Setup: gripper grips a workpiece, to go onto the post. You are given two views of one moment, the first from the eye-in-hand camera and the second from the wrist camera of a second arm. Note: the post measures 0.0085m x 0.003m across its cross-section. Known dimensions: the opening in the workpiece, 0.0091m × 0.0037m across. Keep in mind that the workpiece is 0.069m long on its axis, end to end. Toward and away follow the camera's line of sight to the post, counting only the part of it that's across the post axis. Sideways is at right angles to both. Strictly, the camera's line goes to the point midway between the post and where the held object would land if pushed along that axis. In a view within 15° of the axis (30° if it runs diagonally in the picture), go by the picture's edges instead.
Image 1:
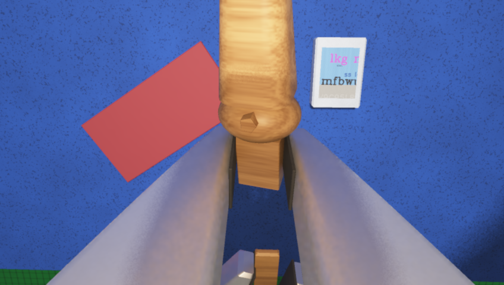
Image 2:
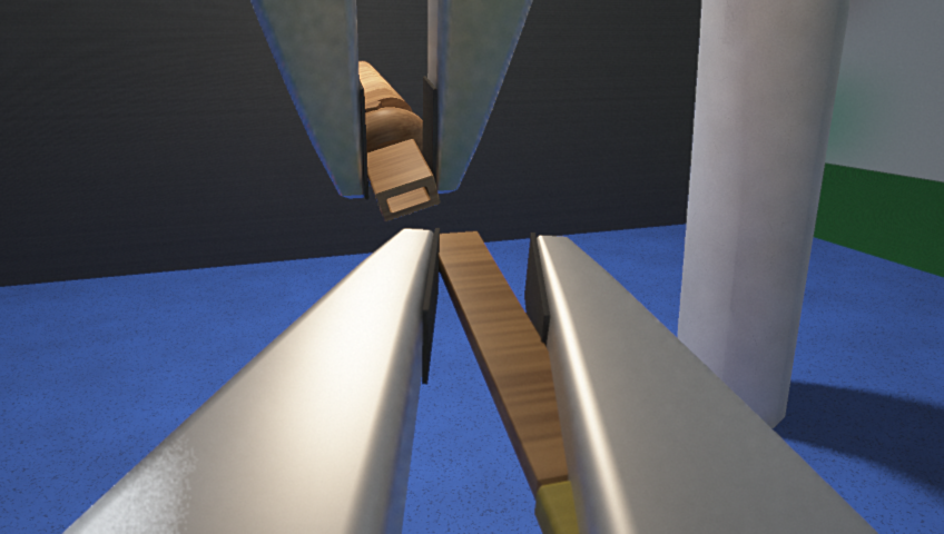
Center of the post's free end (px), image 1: x=267, y=251
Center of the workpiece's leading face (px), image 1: x=261, y=179
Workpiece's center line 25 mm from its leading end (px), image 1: x=259, y=112
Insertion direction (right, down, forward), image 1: [-0.03, 0.88, 0.48]
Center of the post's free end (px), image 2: x=452, y=238
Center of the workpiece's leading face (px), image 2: x=408, y=199
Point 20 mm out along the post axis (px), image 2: x=430, y=195
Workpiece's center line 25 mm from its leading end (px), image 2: x=386, y=148
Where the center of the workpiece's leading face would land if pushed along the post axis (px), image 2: x=434, y=260
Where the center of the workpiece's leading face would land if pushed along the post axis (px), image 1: x=258, y=242

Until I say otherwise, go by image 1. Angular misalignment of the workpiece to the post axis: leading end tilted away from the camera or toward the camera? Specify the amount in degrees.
Away, 8°

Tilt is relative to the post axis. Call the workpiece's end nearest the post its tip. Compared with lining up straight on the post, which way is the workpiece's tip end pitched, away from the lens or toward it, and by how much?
Away from the lens, 8°

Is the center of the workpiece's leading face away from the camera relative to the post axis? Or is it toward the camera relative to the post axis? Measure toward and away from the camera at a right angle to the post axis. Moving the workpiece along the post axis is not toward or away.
Away

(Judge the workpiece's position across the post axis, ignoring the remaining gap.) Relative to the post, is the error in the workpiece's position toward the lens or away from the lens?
Away from the lens

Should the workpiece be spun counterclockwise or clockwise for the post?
Counterclockwise

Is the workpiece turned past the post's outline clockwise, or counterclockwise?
clockwise

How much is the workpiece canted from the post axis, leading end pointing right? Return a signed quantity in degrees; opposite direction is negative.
+3

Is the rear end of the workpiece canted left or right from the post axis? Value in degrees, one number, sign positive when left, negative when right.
+3

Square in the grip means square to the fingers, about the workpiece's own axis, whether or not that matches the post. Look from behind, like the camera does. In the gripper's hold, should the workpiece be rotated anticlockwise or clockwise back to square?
It should be rotated anticlockwise by 15 degrees.

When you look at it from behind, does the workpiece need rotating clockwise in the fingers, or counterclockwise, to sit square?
counterclockwise

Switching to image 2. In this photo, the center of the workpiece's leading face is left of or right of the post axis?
Left
